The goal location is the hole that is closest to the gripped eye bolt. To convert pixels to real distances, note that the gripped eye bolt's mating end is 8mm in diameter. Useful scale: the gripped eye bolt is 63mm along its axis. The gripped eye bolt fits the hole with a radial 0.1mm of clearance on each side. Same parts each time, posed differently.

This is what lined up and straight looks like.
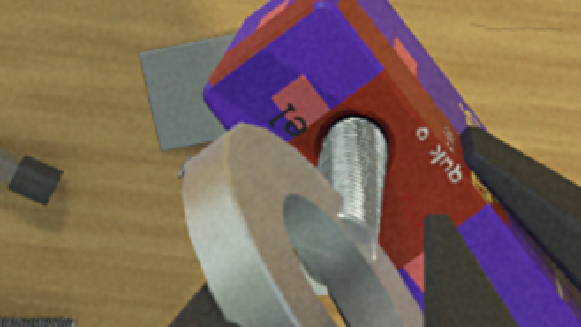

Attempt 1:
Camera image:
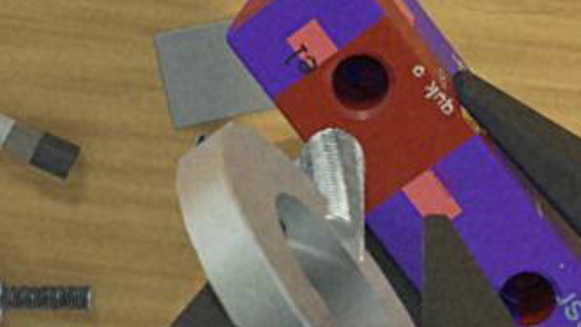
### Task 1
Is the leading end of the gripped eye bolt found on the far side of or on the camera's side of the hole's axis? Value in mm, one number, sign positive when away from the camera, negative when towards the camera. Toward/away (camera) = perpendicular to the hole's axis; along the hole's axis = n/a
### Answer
3.4
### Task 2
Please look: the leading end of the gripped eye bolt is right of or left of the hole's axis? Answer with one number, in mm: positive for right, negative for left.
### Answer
-1.4
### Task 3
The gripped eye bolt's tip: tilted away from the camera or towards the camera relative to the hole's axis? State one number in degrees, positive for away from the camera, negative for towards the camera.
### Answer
2
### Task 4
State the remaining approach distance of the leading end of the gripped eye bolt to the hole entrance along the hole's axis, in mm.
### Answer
Unclear from nearly end-on: about 17 to 39 mm. A look from the side would settle it.

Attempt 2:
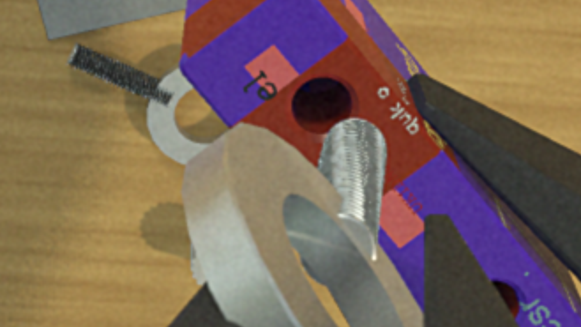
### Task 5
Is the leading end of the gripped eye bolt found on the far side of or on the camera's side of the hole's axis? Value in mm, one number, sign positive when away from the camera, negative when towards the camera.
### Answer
-1.2
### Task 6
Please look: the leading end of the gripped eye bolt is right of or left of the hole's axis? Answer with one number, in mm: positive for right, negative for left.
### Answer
3.3
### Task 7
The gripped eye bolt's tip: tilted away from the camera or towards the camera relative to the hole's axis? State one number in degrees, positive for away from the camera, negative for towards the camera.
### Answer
8
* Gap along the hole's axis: 16.8 mm
